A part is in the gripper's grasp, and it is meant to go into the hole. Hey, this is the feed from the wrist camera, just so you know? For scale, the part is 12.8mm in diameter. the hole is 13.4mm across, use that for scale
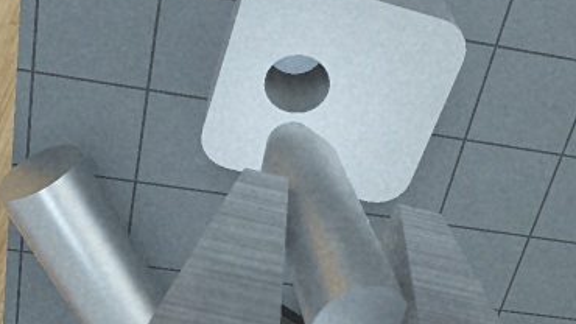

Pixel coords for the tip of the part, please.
(289, 141)
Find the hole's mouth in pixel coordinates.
(297, 84)
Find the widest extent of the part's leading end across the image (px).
47 px
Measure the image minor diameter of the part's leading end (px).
38 px
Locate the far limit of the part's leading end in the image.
(290, 160)
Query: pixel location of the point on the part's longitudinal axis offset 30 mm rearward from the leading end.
(337, 266)
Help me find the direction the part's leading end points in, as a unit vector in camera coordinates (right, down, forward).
[-0.26, -0.45, 0.85]
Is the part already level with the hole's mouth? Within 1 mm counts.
no
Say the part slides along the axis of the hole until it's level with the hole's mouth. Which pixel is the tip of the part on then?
(287, 70)
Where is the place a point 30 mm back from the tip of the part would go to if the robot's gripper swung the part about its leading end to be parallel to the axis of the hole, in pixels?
(293, 261)
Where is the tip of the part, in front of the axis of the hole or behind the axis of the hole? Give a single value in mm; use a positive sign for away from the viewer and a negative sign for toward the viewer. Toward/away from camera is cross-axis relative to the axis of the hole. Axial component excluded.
-3
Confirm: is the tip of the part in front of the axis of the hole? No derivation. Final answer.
yes
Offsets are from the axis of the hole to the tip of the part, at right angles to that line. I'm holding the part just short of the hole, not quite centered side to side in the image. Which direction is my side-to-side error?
Leftward.
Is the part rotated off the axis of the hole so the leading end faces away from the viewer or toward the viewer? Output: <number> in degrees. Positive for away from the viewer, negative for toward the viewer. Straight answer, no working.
-4
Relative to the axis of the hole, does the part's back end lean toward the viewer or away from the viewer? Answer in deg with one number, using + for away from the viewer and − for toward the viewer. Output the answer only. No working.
4
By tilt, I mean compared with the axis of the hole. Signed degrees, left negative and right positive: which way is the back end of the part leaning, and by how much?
+11°
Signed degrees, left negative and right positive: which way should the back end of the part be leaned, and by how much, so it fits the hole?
-11°
